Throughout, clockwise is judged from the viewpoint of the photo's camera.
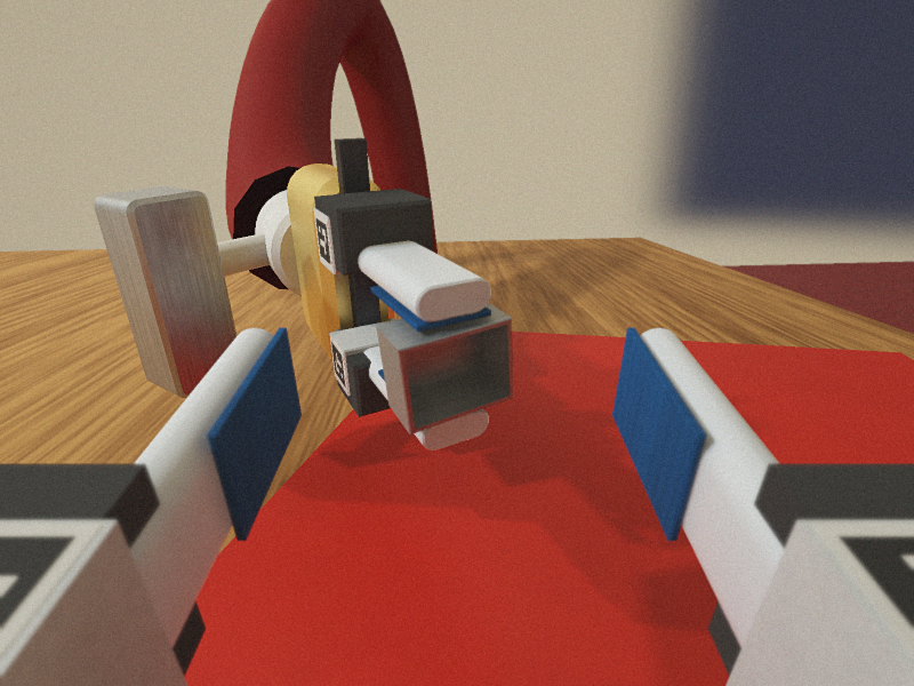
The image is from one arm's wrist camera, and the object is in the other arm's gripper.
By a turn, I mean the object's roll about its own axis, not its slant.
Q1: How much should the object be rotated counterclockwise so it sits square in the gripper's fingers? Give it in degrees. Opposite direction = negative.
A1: -4
